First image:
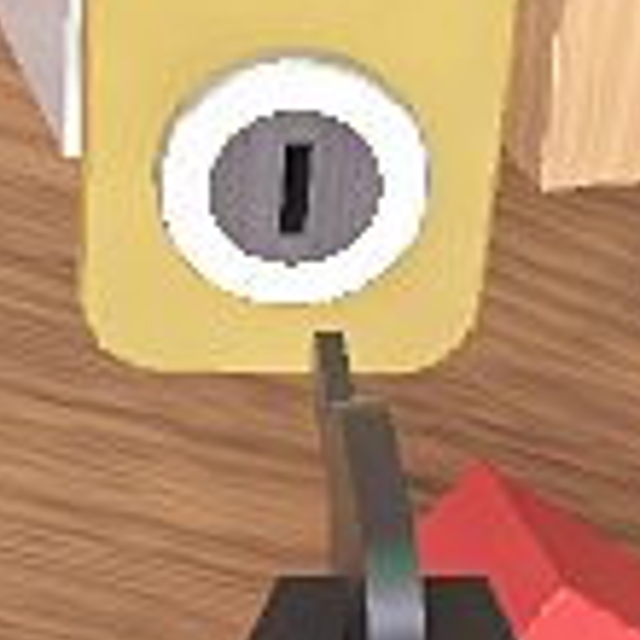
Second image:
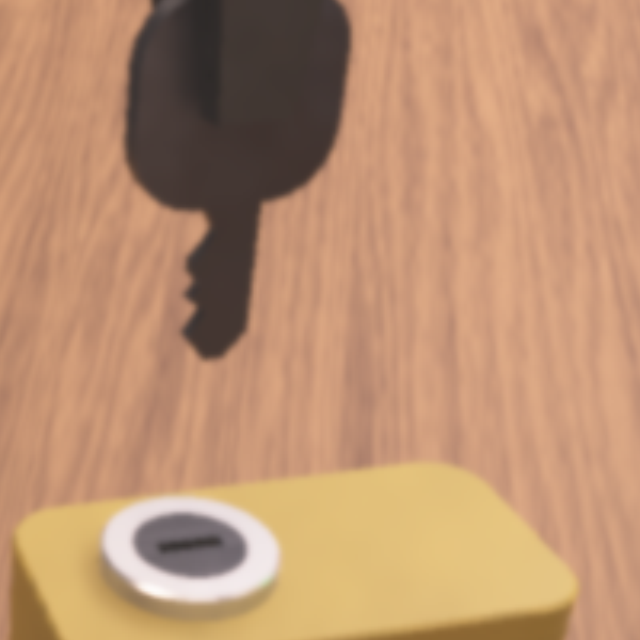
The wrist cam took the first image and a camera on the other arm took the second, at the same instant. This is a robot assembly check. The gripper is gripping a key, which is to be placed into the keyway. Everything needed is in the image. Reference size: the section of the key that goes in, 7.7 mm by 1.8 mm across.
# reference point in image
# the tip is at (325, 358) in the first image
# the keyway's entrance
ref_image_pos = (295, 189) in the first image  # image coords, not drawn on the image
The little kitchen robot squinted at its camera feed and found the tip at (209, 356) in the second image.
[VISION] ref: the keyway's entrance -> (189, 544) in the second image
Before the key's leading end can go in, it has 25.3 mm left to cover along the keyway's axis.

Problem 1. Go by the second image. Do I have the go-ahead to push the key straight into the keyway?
Not yet. Turn the key 5 deg clockwise, as seen from its tail end. Then guide it straight in.
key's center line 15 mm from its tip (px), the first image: (347, 482)
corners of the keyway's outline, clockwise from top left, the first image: (285, 142), (313, 143), (305, 234), (278, 233)
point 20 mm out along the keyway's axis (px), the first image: (319, 318)
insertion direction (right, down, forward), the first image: [-0.19, -0.49, 0.85]
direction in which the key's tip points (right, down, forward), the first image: [-0.19, -0.49, 0.85]
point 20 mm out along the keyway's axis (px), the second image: (205, 398)
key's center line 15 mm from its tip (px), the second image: (222, 230)
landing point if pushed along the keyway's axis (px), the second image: (189, 544)
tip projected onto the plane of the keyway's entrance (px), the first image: (294, 189)
